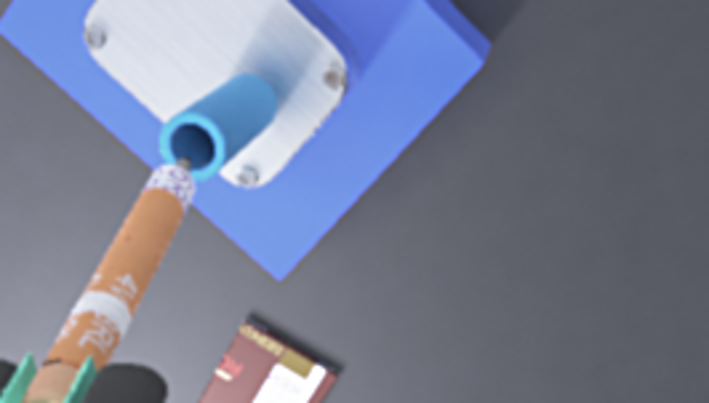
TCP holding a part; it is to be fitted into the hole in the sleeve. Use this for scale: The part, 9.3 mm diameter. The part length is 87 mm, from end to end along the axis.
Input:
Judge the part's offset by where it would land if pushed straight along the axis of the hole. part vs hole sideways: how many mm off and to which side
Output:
1.8 mm, right
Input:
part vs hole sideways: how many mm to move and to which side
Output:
1.8 mm, left
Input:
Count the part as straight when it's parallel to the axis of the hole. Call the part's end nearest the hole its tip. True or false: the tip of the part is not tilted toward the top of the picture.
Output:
False
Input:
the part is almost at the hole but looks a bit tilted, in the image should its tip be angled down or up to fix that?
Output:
its tip should be angled down.
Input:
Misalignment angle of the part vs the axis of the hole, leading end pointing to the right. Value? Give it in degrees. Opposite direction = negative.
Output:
-2
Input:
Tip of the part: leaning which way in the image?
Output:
Left
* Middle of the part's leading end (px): (187, 158)
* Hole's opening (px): (192, 147)
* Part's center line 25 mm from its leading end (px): (156, 216)
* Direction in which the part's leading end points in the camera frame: [0.07, -0.65, 0.75]
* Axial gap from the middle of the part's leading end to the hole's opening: 0.89 cm
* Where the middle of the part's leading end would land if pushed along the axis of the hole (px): (200, 148)
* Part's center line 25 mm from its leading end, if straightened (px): (147, 191)
